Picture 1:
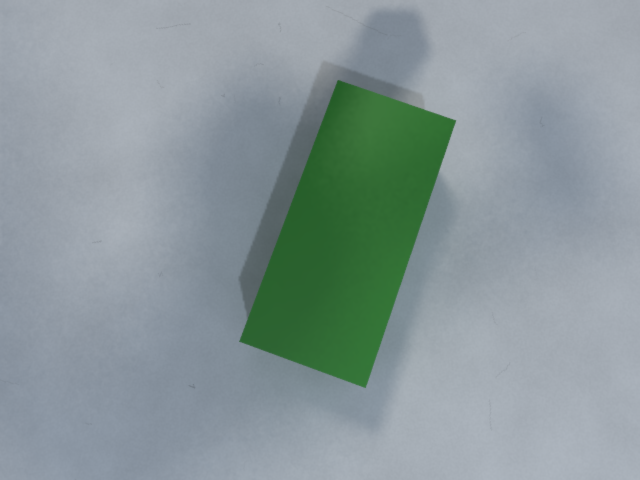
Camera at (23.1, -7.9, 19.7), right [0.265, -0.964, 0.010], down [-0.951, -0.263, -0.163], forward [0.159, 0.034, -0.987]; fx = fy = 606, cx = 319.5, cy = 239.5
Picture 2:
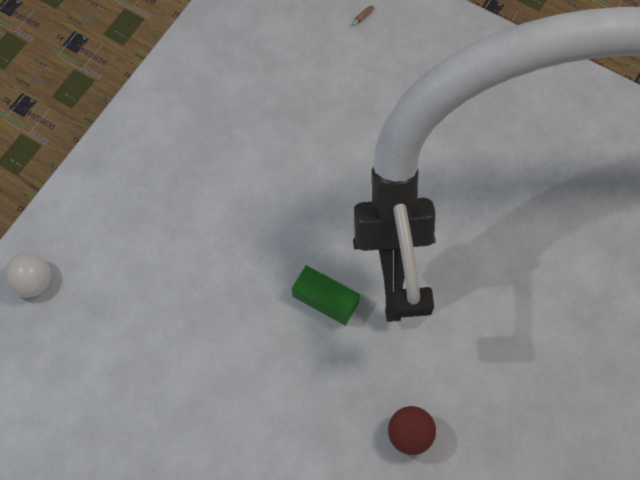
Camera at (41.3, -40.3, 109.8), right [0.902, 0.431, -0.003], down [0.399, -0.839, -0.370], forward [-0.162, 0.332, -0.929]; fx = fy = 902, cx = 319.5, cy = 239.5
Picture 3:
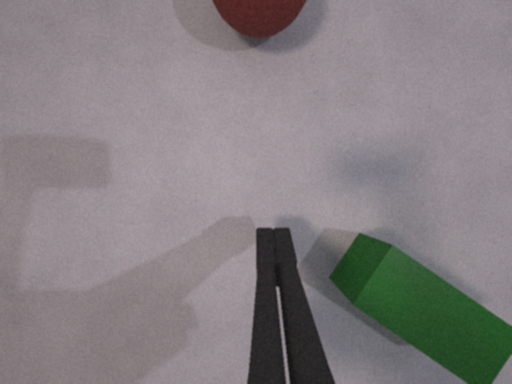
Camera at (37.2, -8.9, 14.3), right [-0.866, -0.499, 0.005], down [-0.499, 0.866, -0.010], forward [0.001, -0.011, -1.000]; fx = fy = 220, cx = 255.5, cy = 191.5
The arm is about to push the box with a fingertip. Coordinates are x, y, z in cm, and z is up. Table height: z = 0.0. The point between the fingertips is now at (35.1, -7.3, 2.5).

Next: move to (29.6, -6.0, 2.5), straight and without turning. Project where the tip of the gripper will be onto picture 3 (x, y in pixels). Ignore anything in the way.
(350, 312)

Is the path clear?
No
